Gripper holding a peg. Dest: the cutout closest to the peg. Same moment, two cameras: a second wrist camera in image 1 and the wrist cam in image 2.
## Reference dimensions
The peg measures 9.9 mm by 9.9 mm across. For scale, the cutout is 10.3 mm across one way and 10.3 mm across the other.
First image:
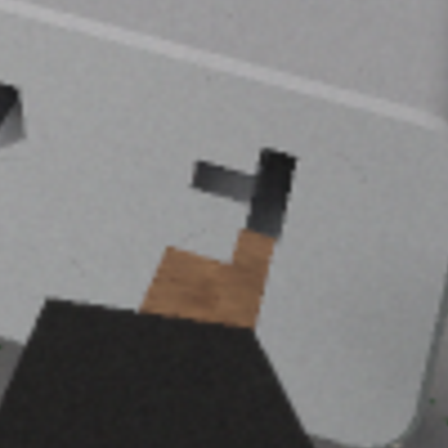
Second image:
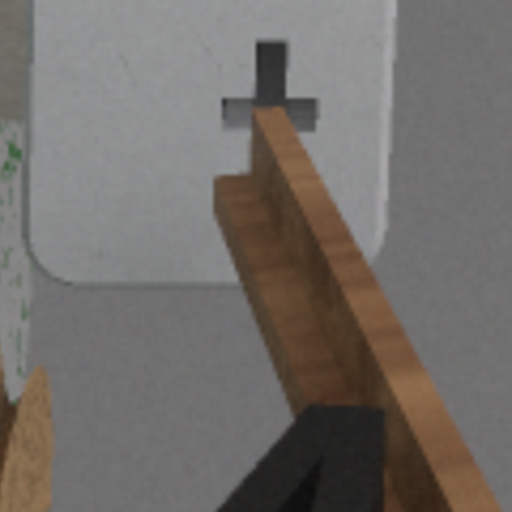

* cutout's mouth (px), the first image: [240, 187]
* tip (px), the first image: [214, 274]
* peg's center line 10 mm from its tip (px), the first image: [203, 308]
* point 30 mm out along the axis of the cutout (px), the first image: [185, 356]
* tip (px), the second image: [263, 153]
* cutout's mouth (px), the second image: [270, 85]
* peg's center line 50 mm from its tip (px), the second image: [419, 473]
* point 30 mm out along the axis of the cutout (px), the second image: [257, 216]
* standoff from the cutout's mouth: 16.6 mm
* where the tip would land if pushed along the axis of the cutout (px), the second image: [270, 87]
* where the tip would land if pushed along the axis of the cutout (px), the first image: [242, 187]

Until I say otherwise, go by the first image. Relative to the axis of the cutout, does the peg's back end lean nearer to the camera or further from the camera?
nearer

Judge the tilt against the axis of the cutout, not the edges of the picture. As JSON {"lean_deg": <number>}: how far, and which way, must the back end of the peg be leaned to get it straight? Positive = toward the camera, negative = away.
{"lean_deg": -15}
